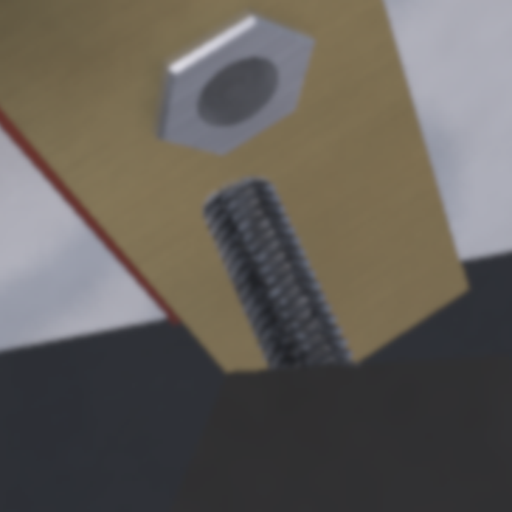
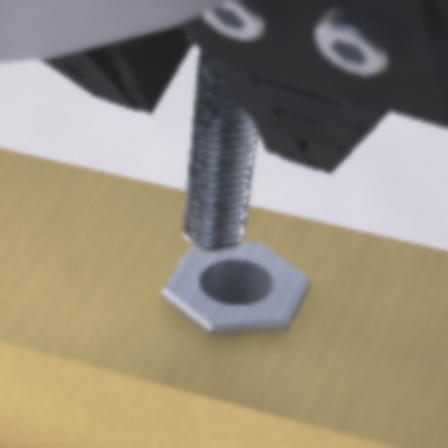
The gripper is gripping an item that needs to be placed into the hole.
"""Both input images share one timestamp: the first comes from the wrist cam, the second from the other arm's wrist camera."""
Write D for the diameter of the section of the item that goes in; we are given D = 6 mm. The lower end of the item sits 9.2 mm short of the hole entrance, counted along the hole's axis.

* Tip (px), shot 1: (236,198)
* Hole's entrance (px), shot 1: (238,92)
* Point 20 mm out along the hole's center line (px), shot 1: (365,274)
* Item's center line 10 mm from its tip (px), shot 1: (287,310)
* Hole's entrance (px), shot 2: (236,282)
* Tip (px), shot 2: (213,232)
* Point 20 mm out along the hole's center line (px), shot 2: (245,111)
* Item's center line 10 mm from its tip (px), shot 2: (222,155)
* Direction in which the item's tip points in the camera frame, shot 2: [-0.02, 0.67, 0.74]
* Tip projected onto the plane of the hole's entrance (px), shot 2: (210,308)
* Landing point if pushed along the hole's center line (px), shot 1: (184,117)
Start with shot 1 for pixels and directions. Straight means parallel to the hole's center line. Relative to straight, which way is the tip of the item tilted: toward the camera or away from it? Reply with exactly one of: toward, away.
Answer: toward
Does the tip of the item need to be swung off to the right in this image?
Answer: No.
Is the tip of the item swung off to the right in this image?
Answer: Yes.
